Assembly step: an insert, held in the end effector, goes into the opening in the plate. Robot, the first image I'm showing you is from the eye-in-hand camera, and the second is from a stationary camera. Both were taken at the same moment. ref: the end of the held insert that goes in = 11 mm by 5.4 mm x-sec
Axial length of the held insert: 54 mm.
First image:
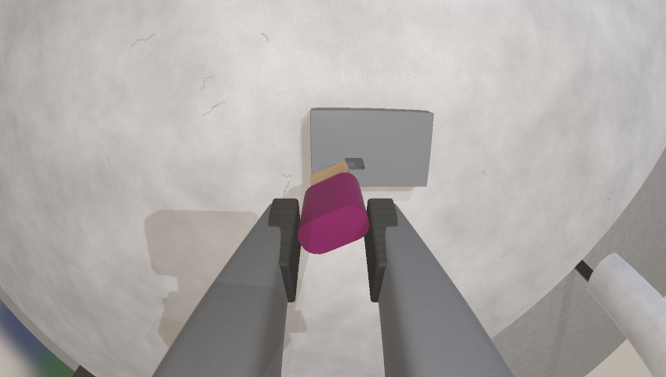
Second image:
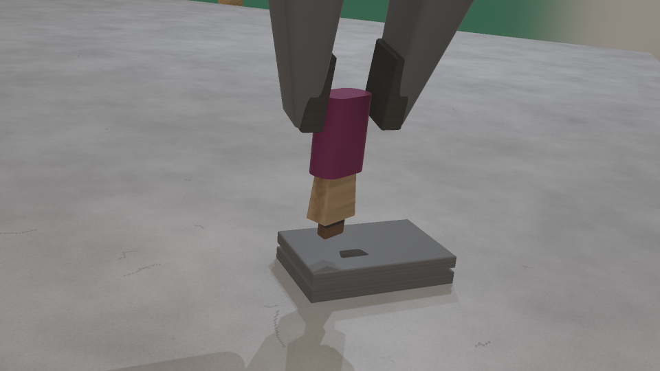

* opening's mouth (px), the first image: [353, 163]
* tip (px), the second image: [329, 233]
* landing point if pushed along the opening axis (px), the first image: [331, 165]
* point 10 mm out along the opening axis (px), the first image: [354, 170]
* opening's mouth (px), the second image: [352, 253]
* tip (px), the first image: [331, 171]
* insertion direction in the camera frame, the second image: [-0.08, 0.94, 0.33]
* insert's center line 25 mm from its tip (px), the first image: [332, 192]
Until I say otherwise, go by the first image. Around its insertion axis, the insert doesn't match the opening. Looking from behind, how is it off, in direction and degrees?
Counter-clockwise by 26°
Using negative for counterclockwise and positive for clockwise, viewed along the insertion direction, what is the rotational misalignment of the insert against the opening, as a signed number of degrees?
-26°
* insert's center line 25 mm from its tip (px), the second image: [335, 171]
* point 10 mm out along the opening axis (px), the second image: [354, 229]
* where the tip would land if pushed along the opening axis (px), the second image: [327, 256]
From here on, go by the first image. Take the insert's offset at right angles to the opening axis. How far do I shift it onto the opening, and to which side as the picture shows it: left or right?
11 mm to the right
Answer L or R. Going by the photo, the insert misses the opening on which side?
L
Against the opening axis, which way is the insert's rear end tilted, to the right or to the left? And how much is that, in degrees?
1° right
